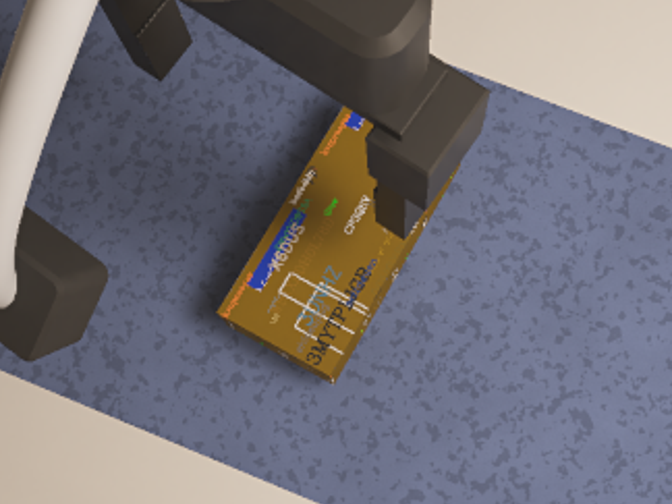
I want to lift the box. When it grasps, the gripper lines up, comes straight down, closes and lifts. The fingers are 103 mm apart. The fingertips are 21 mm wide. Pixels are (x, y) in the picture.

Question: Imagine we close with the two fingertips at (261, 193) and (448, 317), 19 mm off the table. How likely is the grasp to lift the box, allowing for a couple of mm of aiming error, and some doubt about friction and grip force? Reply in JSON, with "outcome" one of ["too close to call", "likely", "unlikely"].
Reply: {"outcome": "likely"}
